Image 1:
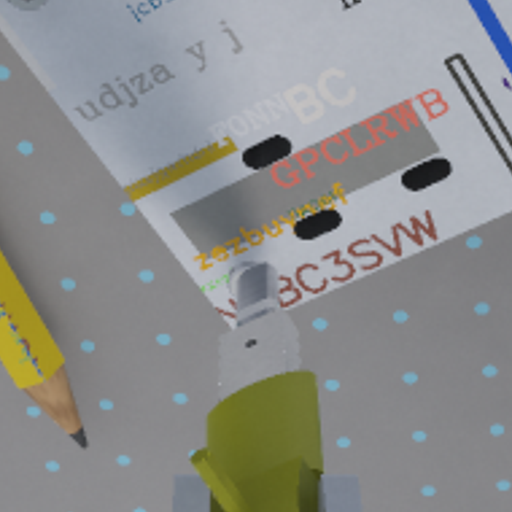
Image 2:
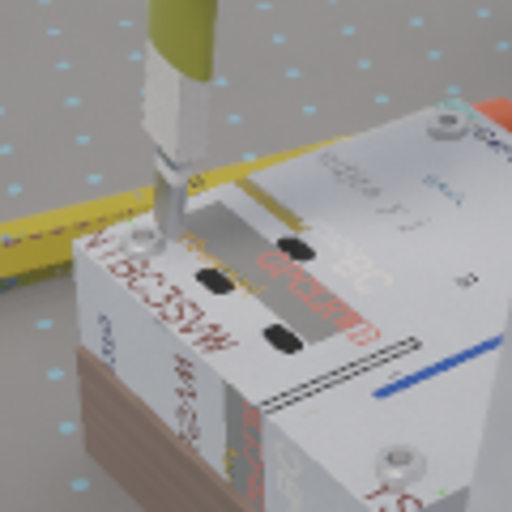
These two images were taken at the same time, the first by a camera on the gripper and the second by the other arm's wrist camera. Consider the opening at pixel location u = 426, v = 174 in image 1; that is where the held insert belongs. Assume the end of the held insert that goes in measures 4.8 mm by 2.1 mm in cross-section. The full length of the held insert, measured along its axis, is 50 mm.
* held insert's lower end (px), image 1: [256, 272]
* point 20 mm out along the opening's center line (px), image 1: [424, 296]
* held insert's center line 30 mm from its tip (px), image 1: [262, 442]
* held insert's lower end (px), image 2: [168, 231]
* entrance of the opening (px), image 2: [282, 339]
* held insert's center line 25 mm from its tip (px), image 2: [180, 35]
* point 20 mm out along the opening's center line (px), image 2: [276, 170]
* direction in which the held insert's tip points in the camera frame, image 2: [-0.14, 0.81, 0.57]
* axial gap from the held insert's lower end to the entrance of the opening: 2.4 mm
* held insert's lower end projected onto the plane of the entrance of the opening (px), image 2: [169, 250]
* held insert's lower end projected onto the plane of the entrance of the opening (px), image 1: [258, 258]
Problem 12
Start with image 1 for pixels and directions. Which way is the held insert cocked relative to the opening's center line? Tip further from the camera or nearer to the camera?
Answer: further
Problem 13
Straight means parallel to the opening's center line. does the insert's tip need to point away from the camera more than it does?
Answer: no
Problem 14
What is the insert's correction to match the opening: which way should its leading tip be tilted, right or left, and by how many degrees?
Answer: Right, 5 degrees
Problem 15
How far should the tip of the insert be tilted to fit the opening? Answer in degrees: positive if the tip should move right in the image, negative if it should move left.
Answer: +5°
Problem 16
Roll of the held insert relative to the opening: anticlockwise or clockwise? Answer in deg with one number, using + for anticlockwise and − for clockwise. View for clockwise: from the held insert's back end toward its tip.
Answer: -4
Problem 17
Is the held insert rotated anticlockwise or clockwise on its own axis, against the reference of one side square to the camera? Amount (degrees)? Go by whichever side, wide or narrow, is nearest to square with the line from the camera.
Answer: anticlockwise, 26°
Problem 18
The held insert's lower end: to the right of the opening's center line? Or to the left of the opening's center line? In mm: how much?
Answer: left, 16.7 mm
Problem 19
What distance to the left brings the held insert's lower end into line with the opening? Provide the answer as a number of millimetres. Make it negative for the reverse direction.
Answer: -16.7
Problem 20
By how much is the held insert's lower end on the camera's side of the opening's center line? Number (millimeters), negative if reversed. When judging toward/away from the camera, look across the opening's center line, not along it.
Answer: -11.9
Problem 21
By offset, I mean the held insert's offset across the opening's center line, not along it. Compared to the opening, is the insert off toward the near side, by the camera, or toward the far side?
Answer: Toward the far side, 11.9 mm.
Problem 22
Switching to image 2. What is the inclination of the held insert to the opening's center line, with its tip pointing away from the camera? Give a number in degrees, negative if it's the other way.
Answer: +6
